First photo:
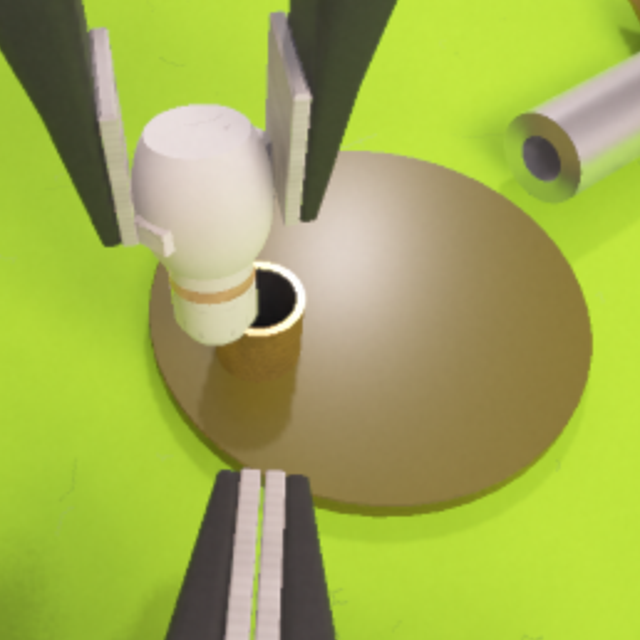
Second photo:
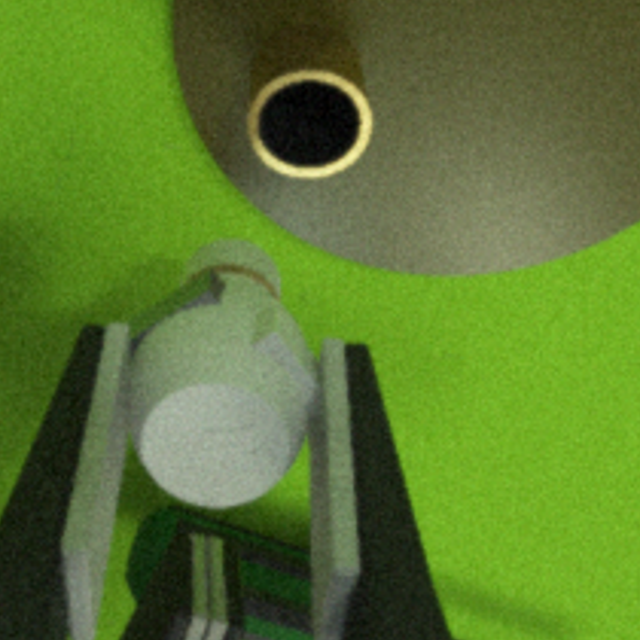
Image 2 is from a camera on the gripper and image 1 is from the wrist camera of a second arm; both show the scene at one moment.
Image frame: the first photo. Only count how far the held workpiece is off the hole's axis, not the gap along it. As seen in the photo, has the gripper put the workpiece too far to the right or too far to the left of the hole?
It has put it too far to the left.
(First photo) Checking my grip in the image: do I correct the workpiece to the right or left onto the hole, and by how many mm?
Right, 8 mm
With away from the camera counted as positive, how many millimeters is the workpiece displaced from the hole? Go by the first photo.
-17 mm
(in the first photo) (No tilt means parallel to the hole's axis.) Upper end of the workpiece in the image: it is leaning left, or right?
left
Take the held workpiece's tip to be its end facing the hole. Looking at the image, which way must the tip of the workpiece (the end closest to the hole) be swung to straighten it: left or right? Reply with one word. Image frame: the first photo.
left
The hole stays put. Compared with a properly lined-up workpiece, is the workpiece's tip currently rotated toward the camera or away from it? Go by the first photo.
The tip is rotated 11° toward the camera.
